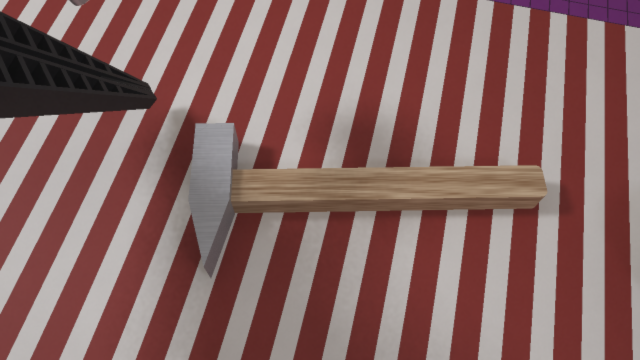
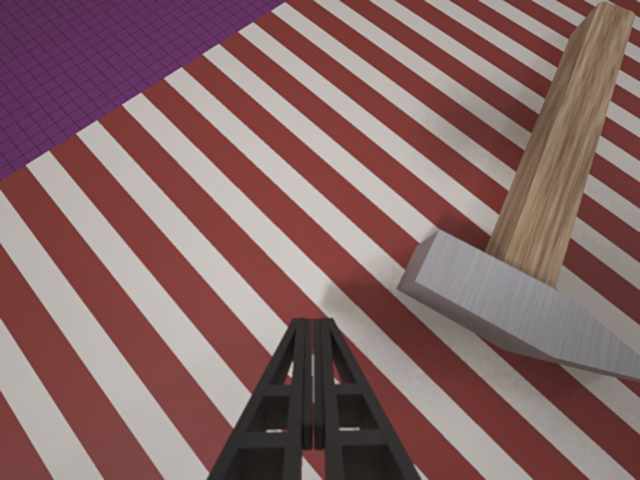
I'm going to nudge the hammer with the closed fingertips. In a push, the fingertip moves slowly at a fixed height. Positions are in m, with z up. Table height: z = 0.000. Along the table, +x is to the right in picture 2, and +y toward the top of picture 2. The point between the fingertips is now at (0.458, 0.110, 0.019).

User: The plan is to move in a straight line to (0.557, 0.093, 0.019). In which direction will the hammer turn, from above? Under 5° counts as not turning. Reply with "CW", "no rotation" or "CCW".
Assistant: no rotation

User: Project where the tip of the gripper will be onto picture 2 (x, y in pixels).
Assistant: (598, 377)
